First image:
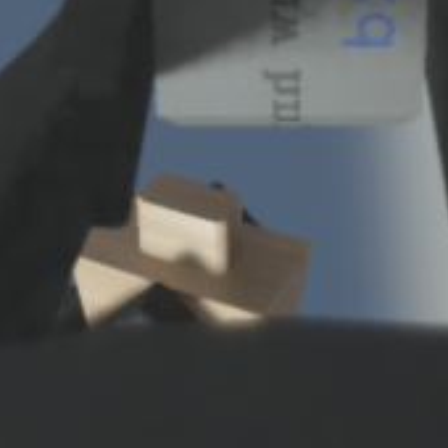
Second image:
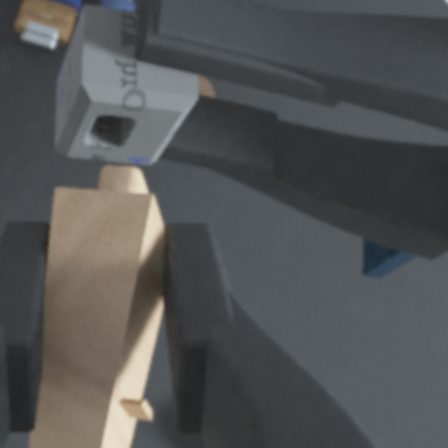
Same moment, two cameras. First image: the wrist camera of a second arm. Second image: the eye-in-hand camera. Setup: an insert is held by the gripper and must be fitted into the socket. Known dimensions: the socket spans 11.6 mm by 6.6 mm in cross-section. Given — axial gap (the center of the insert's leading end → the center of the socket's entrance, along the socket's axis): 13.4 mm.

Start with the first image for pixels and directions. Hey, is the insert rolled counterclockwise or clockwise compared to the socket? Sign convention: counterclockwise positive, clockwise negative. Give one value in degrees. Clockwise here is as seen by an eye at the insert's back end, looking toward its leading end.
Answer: 24

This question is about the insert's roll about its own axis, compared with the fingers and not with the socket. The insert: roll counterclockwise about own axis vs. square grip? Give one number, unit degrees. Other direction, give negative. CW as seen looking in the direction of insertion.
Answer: 11

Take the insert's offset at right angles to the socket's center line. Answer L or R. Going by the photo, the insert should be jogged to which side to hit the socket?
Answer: R

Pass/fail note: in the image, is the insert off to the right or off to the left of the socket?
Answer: Off to the left

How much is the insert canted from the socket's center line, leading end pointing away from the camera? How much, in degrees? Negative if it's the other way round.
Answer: -9

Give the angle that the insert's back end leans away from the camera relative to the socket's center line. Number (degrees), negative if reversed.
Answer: 9
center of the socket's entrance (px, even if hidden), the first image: x=283, y=85
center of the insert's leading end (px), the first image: x=189, y=197
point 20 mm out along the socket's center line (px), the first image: x=283, y=247
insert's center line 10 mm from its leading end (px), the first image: x=191, y=266
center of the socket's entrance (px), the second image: x=109, y=132
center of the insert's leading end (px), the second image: x=126, y=182
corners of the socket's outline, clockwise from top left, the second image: x=97, y=114, x=137, y=119, x=120, y=148, x=83, y=144
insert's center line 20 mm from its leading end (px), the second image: x=104, y=306
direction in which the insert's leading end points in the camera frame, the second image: [0.16, -0.92, 0.36]
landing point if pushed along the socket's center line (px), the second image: x=126, y=104
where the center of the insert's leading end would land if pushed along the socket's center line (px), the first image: x=185, y=86

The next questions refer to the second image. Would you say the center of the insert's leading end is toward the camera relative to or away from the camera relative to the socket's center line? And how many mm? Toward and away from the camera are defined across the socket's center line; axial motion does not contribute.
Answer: 10.0 mm toward

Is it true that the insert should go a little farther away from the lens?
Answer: Yes
